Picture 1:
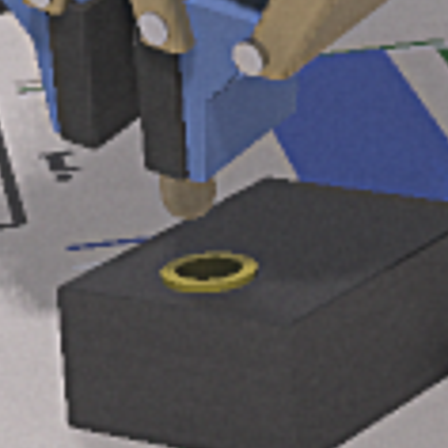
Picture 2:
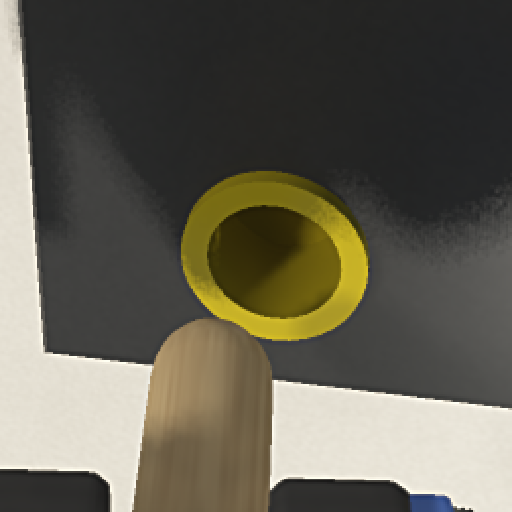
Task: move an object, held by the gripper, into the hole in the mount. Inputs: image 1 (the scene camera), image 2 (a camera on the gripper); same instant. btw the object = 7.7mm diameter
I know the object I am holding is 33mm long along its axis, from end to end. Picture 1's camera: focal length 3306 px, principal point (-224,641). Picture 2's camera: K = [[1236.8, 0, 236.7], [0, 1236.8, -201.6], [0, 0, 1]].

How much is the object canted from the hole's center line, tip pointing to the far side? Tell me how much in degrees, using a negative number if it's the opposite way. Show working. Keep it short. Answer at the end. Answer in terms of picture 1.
If it were straight, the object would be seen about 72° from end-on
It's seen about 60° from end-on
Its back end leans 72 - 60 = 12° to the near side, so its tip points to the far side
Final answer: 12
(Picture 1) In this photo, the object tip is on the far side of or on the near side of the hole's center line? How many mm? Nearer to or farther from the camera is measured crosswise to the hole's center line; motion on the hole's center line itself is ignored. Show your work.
Picture 1: tip at (190,215), hole at (208,268)
Picture 2: tip at (215,333), hole at (273,262)
Let g be the gap along the axis, d the offset away from picture 1's camera, and s the offset to the right in picture 1
s ≈ -2.1 mm
In picture 1 it looks 7.6 mm out along the axis: 0.94 g + 0.33 d = 7.6
In picture 2 it looks 5.0 mm out along the axis: 0.64 g - 0.53 d - 0.55 s = 5.0
Solving: g = 7.5 mm, d = 1.8 mm
Final answer: 1.8 mm to the far side
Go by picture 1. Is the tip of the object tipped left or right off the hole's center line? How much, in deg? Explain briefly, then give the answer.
Tip at (190,215)
10 mm back along its center line: (185,152)
If it were straight, that would be at (185,146)
The difference has a component of 0.7 px left
At about 7.33 px/mm, that's 0.7 / 7.33 = 0.1 mm
Its back end leans asin(0.1 / 10) = 1° that way, so its tip points right
Final answer: 1° right
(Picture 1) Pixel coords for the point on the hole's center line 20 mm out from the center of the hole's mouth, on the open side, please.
(200,130)
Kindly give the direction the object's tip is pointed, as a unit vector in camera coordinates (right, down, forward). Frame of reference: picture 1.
[0.14, 0.79, 0.59]
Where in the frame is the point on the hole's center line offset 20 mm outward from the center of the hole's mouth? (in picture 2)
(222,504)
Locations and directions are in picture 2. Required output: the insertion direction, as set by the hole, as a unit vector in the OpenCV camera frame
[0.17, -0.31, 0.94]
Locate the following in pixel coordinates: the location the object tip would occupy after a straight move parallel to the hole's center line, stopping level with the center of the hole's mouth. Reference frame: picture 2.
(235,257)
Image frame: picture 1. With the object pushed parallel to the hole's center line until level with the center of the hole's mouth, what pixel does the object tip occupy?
(193,265)
